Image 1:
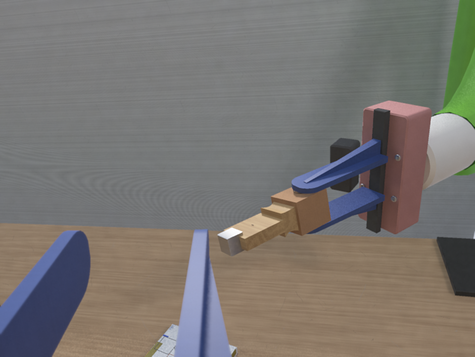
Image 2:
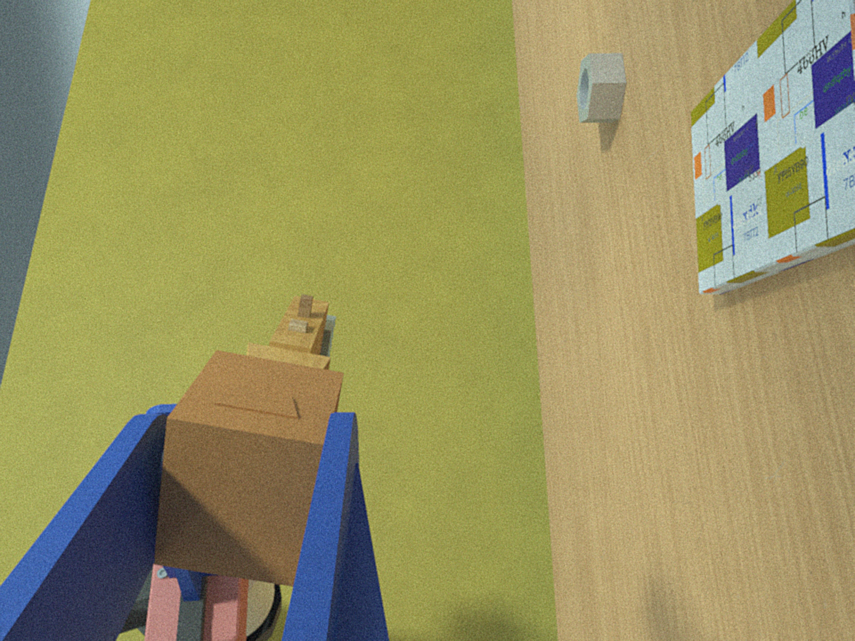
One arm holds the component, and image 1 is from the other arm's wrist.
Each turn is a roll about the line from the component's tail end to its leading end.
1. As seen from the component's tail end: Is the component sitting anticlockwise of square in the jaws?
no
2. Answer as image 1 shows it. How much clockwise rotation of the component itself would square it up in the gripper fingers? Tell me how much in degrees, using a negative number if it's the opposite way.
+11.1
